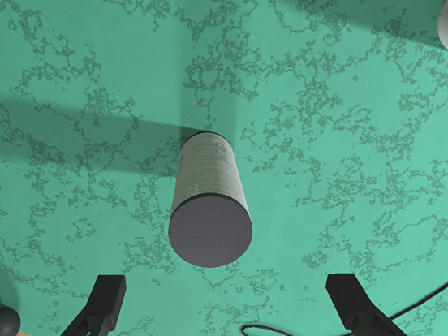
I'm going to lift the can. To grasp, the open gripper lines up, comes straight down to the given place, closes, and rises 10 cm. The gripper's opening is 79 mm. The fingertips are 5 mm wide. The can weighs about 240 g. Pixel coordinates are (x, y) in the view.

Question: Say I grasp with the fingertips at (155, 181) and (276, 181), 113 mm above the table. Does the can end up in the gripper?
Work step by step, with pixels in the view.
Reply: Way in: clear.
The fingers overlap it by 21 mm from their tips.
They meet a corner or a slope.
That's too steep for friction to hold.
Answer: No
